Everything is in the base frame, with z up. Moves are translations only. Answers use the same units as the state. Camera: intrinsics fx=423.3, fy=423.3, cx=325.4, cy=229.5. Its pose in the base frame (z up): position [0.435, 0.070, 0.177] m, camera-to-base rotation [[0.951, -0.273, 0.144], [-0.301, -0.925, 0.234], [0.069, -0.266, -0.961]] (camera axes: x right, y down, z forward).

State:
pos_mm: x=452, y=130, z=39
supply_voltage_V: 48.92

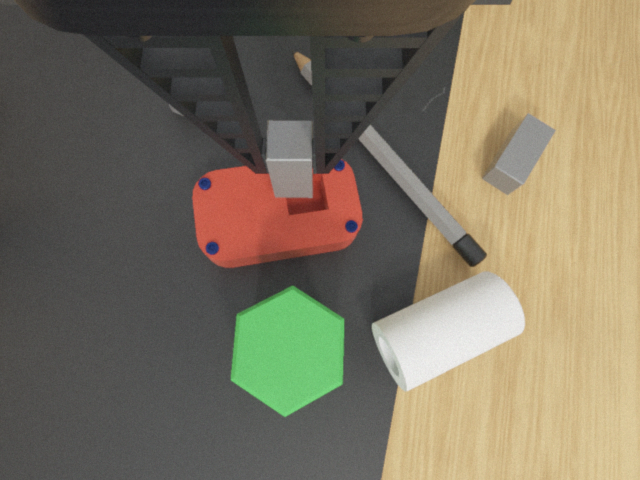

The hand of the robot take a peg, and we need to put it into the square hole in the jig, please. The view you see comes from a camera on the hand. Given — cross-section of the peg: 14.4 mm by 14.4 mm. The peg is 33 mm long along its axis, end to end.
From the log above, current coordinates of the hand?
x=452, y=130, z=39
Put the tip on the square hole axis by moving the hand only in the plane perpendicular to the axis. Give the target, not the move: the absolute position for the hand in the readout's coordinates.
x=456, y=126, z=39
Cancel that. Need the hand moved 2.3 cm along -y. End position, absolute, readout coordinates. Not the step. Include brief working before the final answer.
Now at x=452, y=130, z=39
Move by x=0, y=-23, z=0
x: 452 + 0 = 452
y: 130 - 23 = 107
z: 39 + 0 = 39
Answer: x=452, y=107, z=39
